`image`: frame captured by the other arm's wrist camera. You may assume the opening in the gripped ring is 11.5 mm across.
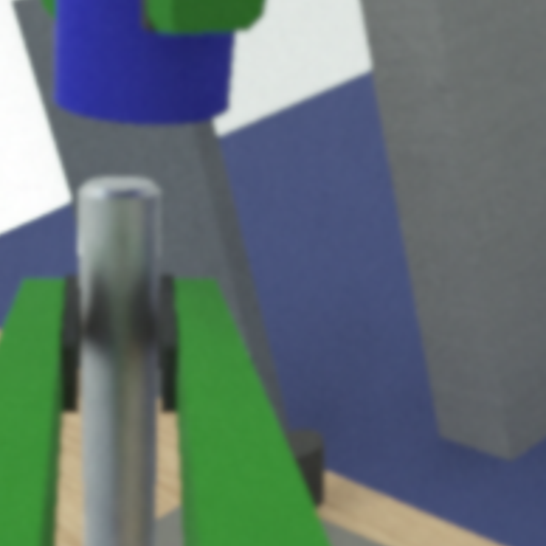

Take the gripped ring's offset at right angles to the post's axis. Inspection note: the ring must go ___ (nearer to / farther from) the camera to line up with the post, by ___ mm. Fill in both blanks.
Farther from, 5.4 mm
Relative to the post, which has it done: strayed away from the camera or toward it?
toward
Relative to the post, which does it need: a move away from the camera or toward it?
away
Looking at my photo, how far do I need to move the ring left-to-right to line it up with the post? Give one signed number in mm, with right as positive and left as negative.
-2.8 mm
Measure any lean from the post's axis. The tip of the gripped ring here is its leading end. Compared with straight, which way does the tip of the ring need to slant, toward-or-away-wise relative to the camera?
Toward the camera
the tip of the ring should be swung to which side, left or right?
right
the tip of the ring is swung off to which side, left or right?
left
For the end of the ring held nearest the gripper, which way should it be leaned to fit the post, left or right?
left
